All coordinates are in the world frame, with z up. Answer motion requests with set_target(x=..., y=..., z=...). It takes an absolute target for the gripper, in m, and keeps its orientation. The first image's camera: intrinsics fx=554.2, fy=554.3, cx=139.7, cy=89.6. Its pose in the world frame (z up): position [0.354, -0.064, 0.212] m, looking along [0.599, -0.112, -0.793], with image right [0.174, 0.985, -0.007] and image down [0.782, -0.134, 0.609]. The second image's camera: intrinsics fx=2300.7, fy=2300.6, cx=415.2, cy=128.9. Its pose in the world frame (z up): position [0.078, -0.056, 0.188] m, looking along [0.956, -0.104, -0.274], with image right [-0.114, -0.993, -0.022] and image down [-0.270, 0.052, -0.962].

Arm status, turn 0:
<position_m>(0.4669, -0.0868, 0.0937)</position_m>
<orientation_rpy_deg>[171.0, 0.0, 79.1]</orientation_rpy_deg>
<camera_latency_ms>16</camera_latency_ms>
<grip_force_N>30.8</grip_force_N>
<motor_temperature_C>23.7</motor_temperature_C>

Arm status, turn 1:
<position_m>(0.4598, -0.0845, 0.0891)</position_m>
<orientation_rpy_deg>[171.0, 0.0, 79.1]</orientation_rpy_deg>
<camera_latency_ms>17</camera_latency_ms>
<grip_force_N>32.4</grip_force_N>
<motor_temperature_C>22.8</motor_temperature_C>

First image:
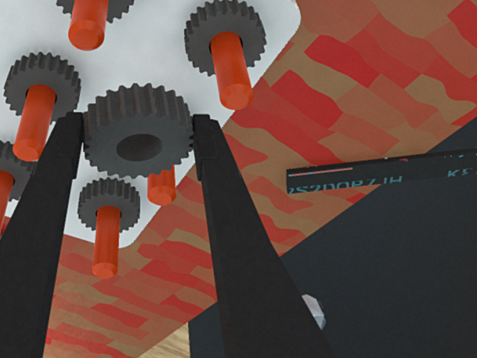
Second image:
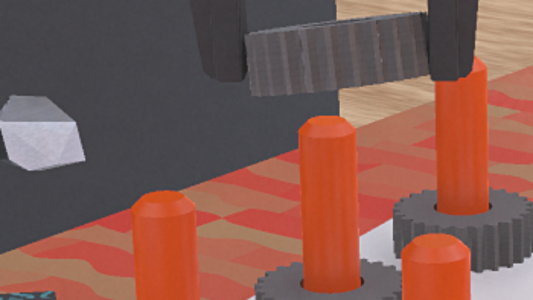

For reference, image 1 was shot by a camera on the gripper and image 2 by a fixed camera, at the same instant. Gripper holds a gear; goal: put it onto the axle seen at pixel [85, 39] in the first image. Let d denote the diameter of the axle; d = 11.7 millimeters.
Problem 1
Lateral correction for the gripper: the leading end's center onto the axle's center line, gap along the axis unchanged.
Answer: set_target(x=0.4446, y=-0.0982, z=0.0891)
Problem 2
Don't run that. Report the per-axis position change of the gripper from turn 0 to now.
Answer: (-0.0071, 0.0023, -0.0046)
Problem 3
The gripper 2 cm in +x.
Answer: set_target(x=0.4798, y=-0.0845, z=0.0891)
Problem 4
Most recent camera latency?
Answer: 17 ms
